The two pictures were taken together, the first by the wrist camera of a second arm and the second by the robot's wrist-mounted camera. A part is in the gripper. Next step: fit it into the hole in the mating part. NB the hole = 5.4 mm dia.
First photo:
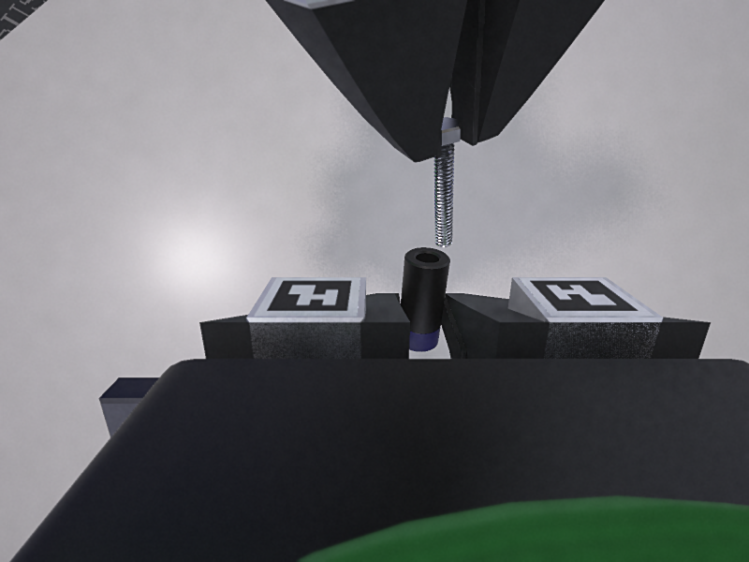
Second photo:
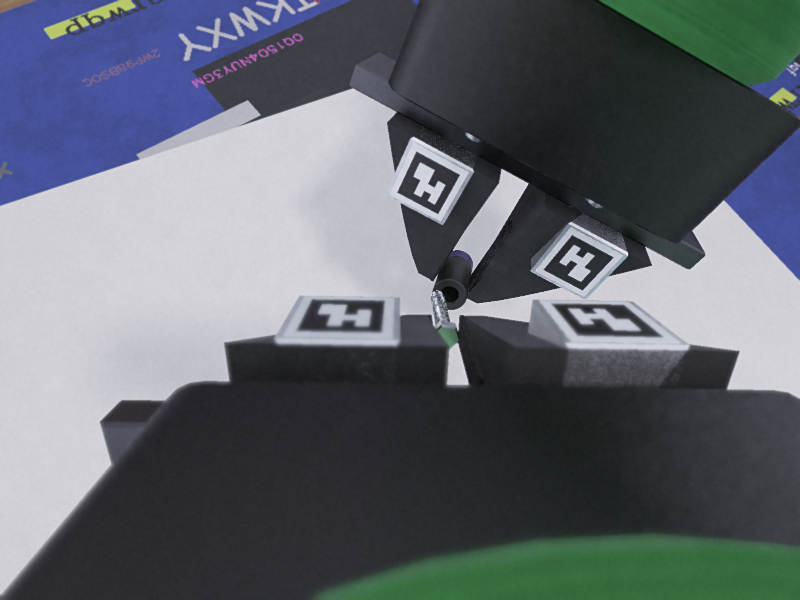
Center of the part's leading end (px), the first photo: [443, 242]
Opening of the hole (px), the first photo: [427, 256]
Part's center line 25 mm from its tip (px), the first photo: [444, 135]
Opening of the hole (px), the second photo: [449, 295]
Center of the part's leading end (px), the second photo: [437, 296]
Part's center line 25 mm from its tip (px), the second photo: [445, 333]
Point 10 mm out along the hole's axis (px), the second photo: [444, 311]
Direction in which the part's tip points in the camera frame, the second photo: [0.00, -0.37, 0.93]
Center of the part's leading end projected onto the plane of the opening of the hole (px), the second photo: [438, 291]
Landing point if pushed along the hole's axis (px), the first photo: [441, 256]
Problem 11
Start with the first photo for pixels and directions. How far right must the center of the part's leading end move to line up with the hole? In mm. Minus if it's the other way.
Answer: -3
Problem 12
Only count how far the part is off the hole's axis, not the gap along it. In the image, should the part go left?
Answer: Yes
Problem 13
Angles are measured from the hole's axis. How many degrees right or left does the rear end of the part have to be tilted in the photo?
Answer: 6.2° right.
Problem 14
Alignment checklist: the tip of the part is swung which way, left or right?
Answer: right
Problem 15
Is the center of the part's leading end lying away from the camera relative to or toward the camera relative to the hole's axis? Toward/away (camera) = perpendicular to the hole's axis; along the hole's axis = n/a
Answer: Away
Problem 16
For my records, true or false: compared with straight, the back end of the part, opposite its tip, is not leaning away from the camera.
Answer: True
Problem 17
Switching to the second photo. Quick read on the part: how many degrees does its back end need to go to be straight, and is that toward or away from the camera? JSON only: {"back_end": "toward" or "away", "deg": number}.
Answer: {"back_end": "away", "deg": 9.0}
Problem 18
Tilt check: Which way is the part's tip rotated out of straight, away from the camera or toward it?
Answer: The tip is rotated 9.0° away from the camera.
